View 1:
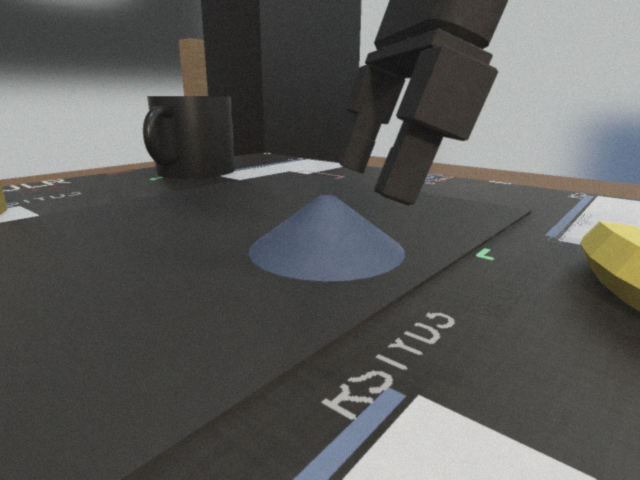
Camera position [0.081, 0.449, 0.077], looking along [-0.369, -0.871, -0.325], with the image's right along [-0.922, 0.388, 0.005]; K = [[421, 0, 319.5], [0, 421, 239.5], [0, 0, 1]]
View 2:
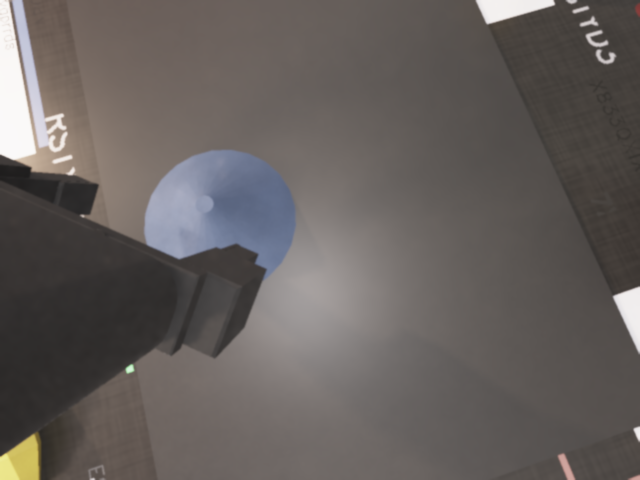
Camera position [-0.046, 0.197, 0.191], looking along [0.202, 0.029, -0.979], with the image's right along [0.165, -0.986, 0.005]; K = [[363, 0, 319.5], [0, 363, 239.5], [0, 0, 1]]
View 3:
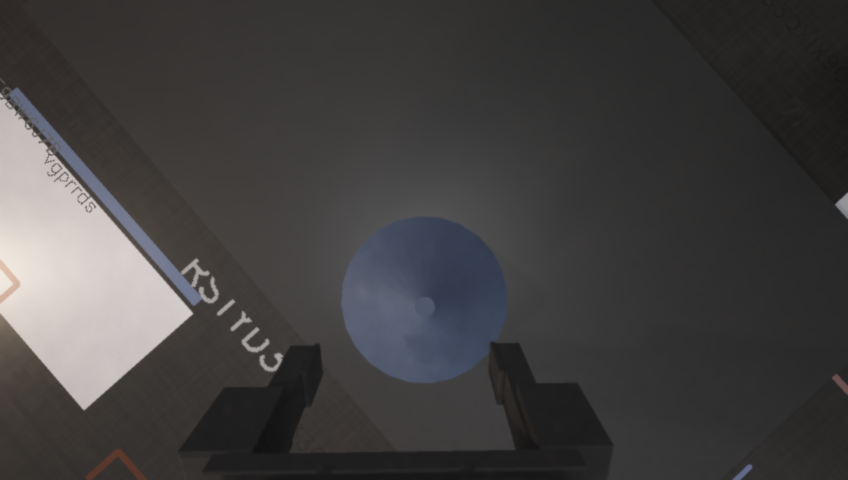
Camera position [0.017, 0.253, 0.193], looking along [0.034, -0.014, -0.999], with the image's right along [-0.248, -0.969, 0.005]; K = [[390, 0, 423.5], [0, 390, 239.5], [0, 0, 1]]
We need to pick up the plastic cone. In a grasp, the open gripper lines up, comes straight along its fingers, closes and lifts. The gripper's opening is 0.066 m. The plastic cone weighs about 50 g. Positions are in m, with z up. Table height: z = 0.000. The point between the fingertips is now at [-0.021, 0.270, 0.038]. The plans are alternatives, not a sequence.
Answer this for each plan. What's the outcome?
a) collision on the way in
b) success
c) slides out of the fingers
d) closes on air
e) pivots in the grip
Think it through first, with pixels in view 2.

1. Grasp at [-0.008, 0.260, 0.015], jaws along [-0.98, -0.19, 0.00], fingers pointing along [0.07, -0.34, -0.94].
Open fingertips: [207, 156] and [202, 284]
Their height above the table: 0.015 m
Way in: clear.
The fingers overlap it by 0.013 m from their tips.
They meet a corner or a slope.
That's too steep for friction to hold.
Answer: c

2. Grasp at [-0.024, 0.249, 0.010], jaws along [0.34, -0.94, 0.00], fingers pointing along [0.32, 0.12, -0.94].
Open fingertips: [157, 265] and [287, 242]
Their height above the table: 0.010 m
Way in: clear.
The fingers overlap it by 0.007 m from their tips.
They meet a corner or a slope.
That's too steep for friction to hold.
Answer: c
